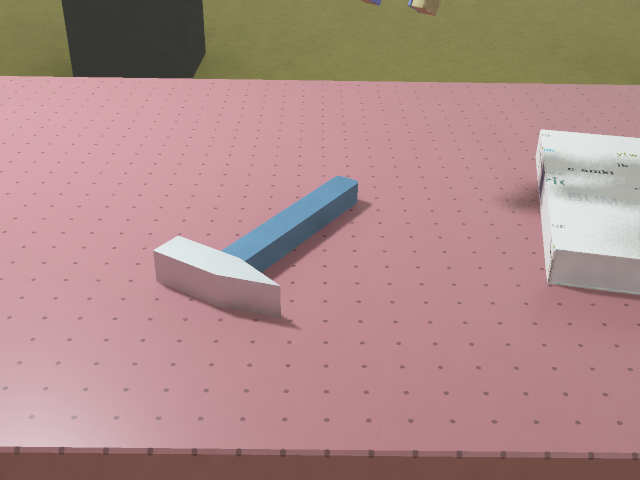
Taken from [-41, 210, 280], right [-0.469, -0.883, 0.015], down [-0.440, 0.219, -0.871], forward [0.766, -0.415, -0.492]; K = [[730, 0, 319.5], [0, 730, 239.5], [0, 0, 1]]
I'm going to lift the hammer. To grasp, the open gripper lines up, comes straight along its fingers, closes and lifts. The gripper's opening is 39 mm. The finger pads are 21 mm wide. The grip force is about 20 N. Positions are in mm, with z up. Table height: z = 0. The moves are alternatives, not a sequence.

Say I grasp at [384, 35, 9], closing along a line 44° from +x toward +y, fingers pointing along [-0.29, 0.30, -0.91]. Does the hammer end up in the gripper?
Yes

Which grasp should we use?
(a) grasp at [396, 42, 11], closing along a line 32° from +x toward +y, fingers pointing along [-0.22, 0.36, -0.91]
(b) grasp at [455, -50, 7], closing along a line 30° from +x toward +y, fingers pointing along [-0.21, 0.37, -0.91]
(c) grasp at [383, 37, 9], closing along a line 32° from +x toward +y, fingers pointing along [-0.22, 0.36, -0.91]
(c)

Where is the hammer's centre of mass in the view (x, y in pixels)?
[219, 269]

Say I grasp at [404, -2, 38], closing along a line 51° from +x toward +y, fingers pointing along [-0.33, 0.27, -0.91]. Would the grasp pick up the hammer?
No

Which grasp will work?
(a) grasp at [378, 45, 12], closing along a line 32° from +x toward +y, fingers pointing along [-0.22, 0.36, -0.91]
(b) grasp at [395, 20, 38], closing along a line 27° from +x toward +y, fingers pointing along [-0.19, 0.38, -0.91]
(a)
